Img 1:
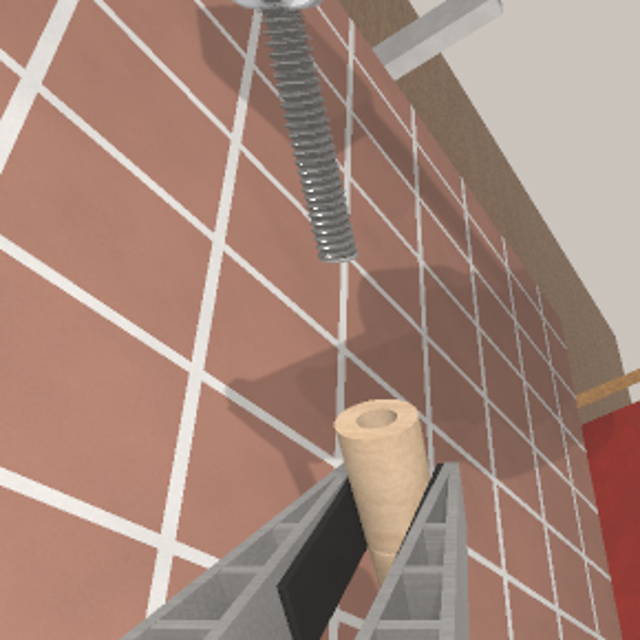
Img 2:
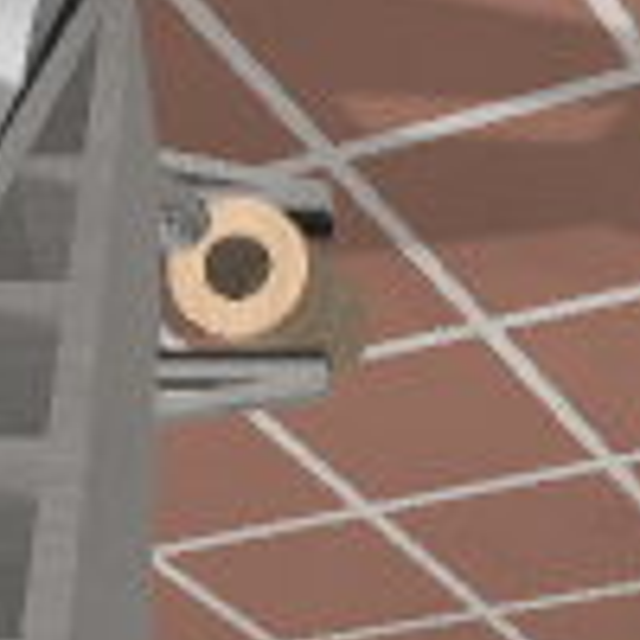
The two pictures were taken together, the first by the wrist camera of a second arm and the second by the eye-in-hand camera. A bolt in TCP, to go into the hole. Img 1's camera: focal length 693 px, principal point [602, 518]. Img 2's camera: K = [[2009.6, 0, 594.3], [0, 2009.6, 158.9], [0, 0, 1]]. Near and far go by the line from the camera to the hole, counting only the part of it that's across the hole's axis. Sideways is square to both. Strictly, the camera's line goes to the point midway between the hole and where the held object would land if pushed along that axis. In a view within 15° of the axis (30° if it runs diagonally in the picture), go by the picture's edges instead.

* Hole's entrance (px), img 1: [376, 418]
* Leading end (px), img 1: [339, 257]
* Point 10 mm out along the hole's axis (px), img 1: [364, 366]
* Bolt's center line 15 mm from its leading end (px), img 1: [313, 147]
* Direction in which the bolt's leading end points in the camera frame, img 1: [0.01, 0.79, 0.61]
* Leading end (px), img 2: [179, 221]
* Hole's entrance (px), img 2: [237, 266]
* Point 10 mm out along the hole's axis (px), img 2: [218, 251]
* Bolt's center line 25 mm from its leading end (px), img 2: [109, 168]
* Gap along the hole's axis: 0.0279 m
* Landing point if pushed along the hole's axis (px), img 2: [237, 266]
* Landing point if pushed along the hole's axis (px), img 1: [376, 418]
